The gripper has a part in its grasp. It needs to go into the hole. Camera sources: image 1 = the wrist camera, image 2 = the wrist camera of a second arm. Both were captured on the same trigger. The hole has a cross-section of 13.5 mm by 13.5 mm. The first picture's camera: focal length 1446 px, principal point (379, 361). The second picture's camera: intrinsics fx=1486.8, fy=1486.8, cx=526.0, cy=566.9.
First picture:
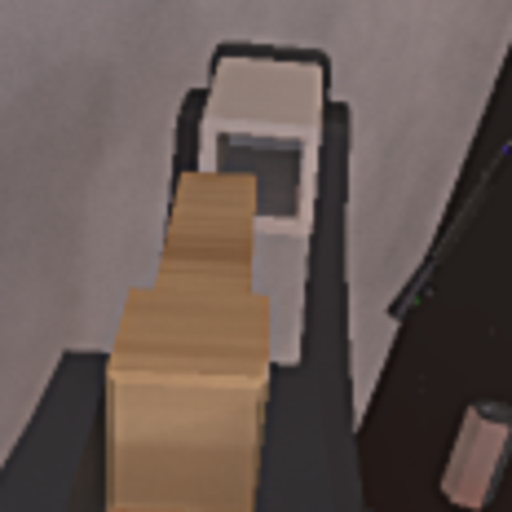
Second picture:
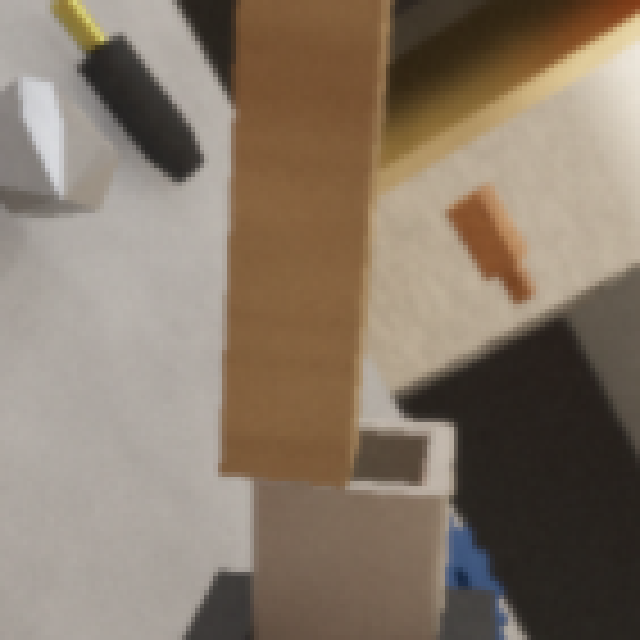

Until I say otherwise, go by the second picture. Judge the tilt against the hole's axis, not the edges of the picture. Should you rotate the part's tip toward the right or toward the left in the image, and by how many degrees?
Toward the right, 2.5°
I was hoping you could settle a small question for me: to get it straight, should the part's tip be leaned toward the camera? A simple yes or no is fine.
No
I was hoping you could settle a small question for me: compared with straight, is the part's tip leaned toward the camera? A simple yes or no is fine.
Yes
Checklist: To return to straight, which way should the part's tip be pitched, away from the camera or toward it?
The tip should be pitched 4.3° away from the camera.
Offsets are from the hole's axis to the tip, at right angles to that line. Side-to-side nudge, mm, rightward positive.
7 mm
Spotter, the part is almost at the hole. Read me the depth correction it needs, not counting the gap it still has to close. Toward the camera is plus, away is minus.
-5 mm
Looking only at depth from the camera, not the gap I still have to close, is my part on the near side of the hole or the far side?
It's on the near side.
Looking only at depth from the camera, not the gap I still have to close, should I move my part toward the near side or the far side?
Toward the far side.
